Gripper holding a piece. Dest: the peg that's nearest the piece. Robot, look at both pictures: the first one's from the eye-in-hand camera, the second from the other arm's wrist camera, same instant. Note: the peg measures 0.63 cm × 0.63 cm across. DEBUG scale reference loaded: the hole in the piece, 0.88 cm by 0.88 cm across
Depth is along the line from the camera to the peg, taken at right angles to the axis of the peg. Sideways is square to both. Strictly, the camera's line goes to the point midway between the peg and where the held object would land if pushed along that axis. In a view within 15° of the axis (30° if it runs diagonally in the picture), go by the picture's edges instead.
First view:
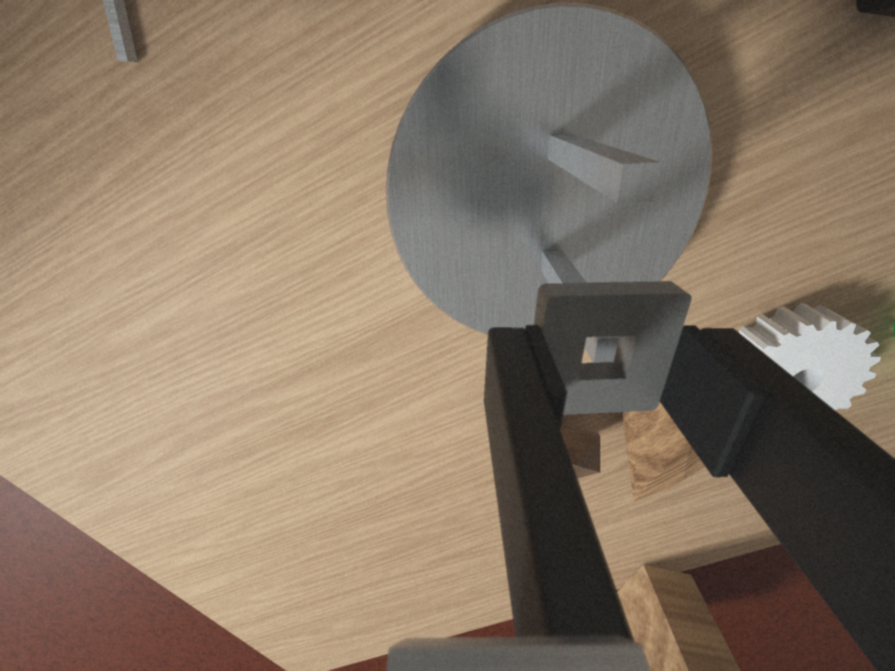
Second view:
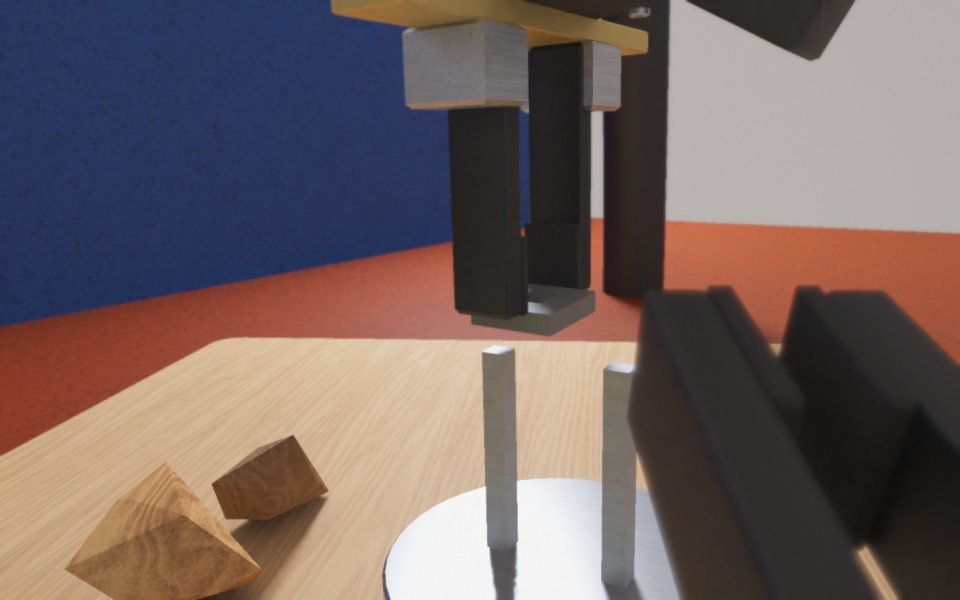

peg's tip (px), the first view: (610, 351)
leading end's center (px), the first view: (595, 342)
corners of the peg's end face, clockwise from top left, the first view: (597, 338), (628, 337), (623, 363), (593, 364)
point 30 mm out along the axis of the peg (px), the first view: (681, 458)
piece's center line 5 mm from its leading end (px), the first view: (605, 356)
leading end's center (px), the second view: (534, 318)
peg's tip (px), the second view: (498, 349)
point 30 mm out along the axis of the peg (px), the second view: (496, 234)
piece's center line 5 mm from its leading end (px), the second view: (533, 299)
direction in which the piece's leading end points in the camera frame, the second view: [0.05, 0.96, 0.26]
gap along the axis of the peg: 8 mm
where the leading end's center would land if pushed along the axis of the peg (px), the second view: (534, 347)
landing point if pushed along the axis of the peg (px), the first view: (583, 322)
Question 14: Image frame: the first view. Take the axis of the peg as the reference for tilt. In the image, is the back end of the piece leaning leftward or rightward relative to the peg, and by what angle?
Rightward, 3.1°
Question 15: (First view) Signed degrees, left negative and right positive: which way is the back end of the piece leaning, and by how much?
+3.1°
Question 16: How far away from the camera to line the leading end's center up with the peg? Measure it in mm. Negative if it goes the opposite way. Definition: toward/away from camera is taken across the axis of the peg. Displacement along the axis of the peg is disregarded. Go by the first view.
+9
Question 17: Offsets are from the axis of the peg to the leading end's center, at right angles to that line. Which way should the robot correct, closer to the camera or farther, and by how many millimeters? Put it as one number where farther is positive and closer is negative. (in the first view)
+9 mm
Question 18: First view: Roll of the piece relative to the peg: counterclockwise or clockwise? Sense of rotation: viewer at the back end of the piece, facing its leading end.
clockwise
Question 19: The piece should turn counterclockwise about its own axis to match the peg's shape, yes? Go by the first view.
yes
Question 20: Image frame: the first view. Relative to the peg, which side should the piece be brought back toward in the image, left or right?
Right
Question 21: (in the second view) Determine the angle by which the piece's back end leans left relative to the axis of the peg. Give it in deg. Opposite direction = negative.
+1.6
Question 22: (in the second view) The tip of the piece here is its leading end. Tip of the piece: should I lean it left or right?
Left.
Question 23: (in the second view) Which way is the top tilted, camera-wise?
Toward the camera.
